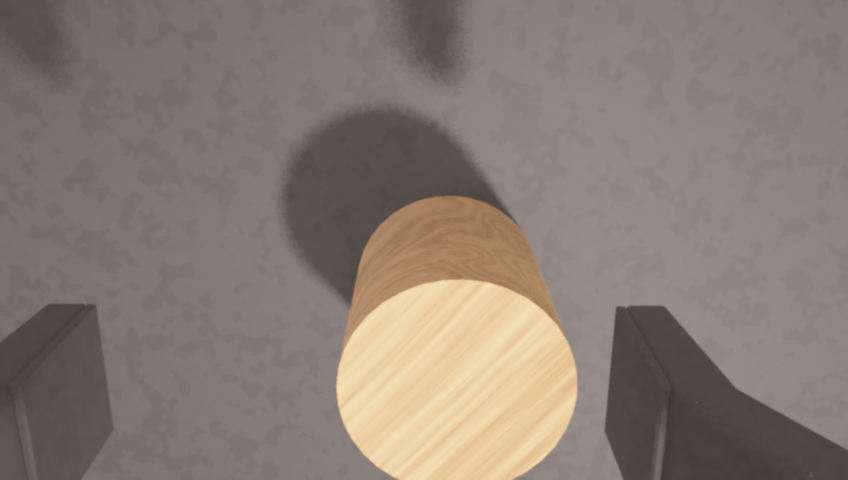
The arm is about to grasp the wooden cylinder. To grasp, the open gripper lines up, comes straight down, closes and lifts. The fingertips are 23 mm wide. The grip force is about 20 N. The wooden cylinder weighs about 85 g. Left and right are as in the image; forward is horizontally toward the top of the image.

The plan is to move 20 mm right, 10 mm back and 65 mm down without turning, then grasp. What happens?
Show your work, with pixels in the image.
Open fingertips: (292, 276) and (628, 278)
Their height above the table: 39 mm
Way in: clear.
The fingers overlap it by 25 mm from their tips.
Width at the pads: 51 mm
Once gripped, the pads press on it about 15° from head-on.
Weight: about 85 g
Center of mass: (451, 328), 18 mm horizontally from the middle of where it's gripped
The pads can hold that.
Answer: It's held firmly, and lifts cleanly.

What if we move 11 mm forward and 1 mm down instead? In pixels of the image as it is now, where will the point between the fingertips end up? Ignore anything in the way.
(356, 305)

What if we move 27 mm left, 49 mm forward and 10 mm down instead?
(179, 57)

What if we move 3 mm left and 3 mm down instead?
(339, 360)

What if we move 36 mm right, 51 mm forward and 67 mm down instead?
(534, 15)
